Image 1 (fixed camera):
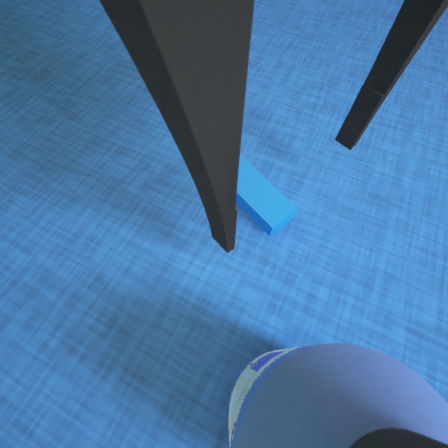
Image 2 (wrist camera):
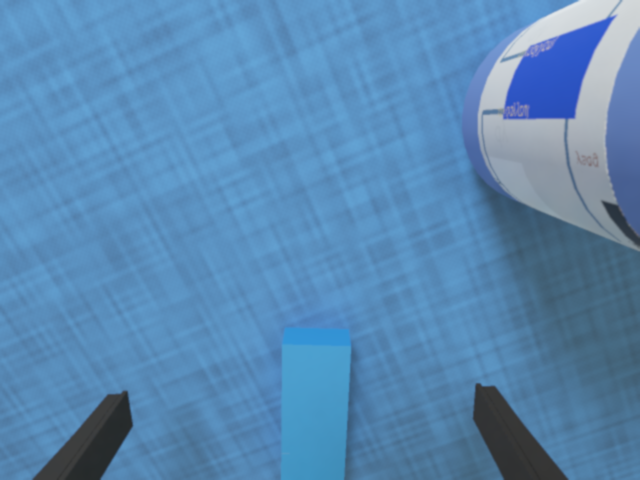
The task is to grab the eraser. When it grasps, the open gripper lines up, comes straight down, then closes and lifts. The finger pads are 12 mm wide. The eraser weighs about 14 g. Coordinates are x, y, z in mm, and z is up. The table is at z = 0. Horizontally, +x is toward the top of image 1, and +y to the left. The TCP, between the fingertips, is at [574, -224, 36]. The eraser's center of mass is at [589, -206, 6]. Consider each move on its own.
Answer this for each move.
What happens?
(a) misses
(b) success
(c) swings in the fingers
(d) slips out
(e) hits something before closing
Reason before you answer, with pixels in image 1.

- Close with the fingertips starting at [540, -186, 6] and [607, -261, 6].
Open fingertips: [226, 259] and [326, 174]
Their height above the table: 6 mm
Way in: clear.
The fingers overlap it by 7 mm from their tips.
Width at the pads: 22 mm
Once gripped, the pads press on it head-on.
Weight: about 14 g
Center of mass: [254, 194], 23 mm horizontally from the middle of where it's gripped
The pads can hold that.
Answer: b

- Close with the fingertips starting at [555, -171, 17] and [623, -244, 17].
Open fingertips: [201, 230] and [304, 147]
Their height above the table: 17 mm
Way in: clear.
Between the pads: nothing. They close 4 mm short of it.
Answer: a

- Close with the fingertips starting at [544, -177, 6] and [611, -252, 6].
Open fingertips: [212, 253] and [313, 169]
Their height above the table: 6 mm
Way in: clear.
The fingers overlap it by 6 mm from their tips.
Width at the pads: 23 mm
Once gripped, the pads press on it head-on.
Weight: about 14 g
Center of mass: [254, 194], 14 mm horizontally from the middle of where it's gripped
The pads can hold that.
Answer: b

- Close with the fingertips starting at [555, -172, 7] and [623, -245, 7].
Open fingertips: [204, 237] and [302, 156]
Their height above the table: 7 mm
Way in: clear.
The fingers overlap it by 5 mm from their tips.
Width at the pads: 23 mm
Once gripped, the pads press on it head-on.
Weight: about 14 g
Center of mass: [254, 194], 1 mm horizontally from the middle of where it's gripped
The pads can hold that.
Answer: b

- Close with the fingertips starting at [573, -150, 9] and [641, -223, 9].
Open fingertips: [172, 212] and [272, 137]
Their height above the table: 9 mm
Way in: clear.
The fingers overlap it by 3 mm from their tips.
Width at the pads: 22 mm
Once gripped, the pads press on it head-on.
Weight: about 14 g
Center of mass: [254, 194], 26 mm horizontally from the middle of where it's gripped
The pads can hold that.
Answer: b
